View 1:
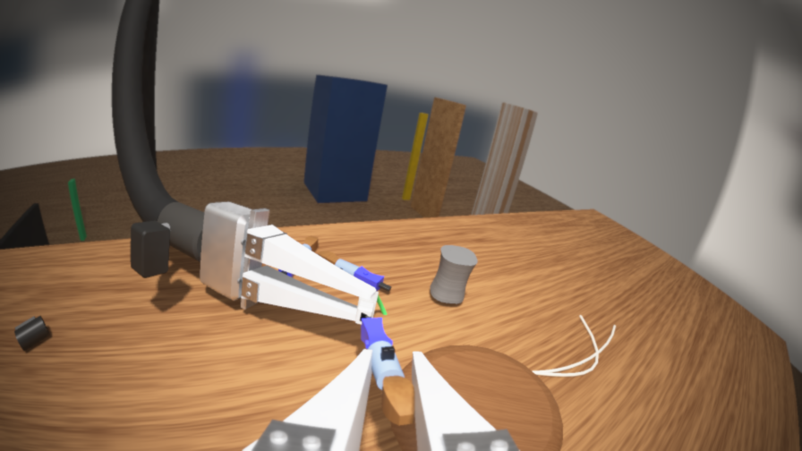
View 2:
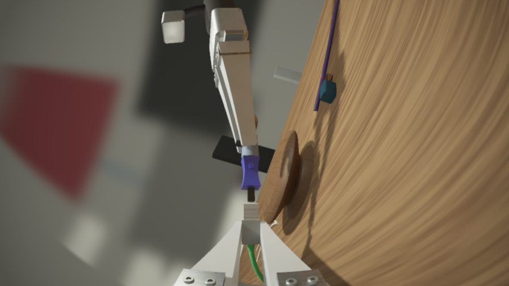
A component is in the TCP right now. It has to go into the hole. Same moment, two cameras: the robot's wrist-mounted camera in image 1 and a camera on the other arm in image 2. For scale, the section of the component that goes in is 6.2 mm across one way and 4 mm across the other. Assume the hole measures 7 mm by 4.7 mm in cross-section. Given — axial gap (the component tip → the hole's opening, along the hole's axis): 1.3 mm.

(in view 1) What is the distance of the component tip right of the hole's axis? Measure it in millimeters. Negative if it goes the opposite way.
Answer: 3.2

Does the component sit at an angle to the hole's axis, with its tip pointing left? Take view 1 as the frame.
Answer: Yes

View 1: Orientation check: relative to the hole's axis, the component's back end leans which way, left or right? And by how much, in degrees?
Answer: 16° right

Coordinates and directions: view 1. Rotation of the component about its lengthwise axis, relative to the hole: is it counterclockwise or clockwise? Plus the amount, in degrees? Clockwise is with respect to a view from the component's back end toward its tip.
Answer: Unclear from this view: probably between 4° clockwise and 25° counterclockwise. I'd look again from closer, or from another side.
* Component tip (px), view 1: (368, 319)
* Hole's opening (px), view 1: (363, 317)
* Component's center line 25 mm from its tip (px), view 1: (375, 339)
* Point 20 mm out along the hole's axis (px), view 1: (359, 331)
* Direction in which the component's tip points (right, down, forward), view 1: [-0.25, -0.22, 0.94]
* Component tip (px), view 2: (250, 201)
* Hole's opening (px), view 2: (250, 203)
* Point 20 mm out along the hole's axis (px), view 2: (250, 178)
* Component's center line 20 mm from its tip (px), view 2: (250, 179)
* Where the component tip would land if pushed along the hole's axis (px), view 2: (250, 203)
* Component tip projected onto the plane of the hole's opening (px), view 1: (368, 318)

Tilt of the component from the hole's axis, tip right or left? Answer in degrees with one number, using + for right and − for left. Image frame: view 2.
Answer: 1

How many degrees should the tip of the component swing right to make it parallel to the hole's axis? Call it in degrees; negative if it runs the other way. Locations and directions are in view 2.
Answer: -1

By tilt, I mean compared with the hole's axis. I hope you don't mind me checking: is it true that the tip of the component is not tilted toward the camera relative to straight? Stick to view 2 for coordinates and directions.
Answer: No

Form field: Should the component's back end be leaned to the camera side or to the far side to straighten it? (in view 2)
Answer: The back end should be leaned 16° to the camera side.
